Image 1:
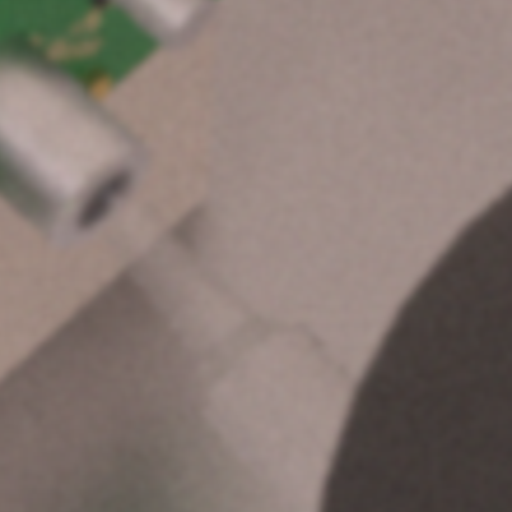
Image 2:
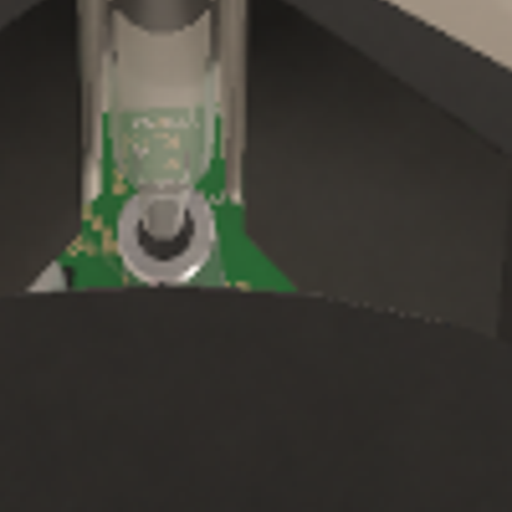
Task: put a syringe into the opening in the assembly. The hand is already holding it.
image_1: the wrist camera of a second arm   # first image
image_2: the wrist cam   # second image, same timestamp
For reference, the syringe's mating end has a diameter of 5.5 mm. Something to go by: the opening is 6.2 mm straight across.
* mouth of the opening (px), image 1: (104, 199)
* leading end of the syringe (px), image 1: (127, 221)
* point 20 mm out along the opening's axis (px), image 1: (293, 371)
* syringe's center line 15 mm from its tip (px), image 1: (251, 364)
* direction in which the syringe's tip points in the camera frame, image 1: [-0.61, -0.73, 0.31]
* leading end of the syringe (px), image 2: (162, 216)
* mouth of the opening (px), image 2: (165, 229)
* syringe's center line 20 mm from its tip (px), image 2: (162, 119)
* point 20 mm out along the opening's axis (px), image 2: (142, 135)
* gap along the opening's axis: 2.5 mm
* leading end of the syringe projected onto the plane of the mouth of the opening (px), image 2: (165, 227)
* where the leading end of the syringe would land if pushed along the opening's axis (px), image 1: (104, 201)

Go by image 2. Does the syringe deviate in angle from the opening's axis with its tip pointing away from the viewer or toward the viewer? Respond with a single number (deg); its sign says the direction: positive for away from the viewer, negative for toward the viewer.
2

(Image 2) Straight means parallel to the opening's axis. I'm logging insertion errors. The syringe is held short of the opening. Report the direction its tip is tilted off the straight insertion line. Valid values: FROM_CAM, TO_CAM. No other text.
FROM_CAM

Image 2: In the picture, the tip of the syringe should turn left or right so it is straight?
right

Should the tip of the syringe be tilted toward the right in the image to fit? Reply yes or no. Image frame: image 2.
yes

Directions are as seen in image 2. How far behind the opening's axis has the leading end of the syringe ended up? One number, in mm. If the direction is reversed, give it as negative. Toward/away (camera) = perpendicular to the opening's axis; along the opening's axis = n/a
0.2

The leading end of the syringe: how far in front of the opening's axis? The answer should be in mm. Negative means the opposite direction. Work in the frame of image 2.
-0.2

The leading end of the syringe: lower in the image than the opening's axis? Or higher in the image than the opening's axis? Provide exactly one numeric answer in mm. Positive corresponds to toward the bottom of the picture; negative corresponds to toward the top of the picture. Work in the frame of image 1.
0.1
